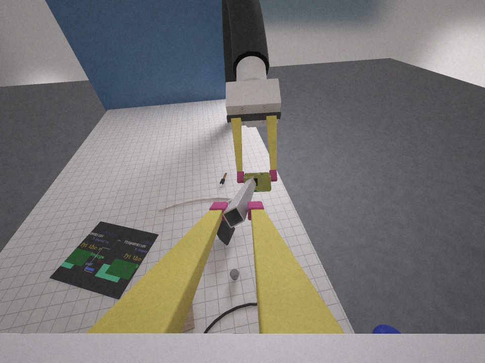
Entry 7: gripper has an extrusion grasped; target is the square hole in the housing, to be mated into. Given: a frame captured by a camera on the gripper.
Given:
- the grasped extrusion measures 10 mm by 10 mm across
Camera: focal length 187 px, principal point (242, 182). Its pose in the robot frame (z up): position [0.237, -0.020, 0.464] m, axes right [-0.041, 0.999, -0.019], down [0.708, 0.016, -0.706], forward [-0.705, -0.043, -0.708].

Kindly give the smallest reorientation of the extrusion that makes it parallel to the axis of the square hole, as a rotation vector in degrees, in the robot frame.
[-3, 0, 3]
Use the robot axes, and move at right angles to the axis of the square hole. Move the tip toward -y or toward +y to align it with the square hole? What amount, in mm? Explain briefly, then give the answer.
Move to the right ≈ 3.5 mm, along [-0.01, 1.00, 0.01]
Move toward the bottom of the picture ≈ 1.1 mm, along [0.59, 0.01, -0.80]
y: 3.5 × 1.0 + 1.1 × 0.01 = 3.5 mm
Answer: +y, 3.5 mm
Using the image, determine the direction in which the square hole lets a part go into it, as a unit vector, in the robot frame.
[-0.80, 0.00, -0.59]
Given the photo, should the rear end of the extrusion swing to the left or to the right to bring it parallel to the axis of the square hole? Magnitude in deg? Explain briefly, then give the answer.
Tip at (251, 182)
50 mm back along its center line: (247, 189)
If it were straight, that would be at (251, 190)
The difference has a component of 3.6 px to the left
At about 0.98 px/mm, that's 3.6 / 0.98 = 3.7 mm
Its rear end leans asin(3.7 / 50) = 4° that way, so its tip points to the right
Answer: right, 4°
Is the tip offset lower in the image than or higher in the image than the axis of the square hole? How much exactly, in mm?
higher, 1.1 mm
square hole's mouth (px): (253, 182)
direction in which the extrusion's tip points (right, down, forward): [0.12, -0.15, 0.98]
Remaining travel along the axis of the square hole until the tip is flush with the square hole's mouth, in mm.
Can't tell exactly when looking along the axis: roughly 0 to 20 mm. A side view would settle it.
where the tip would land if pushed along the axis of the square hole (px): (251, 181)
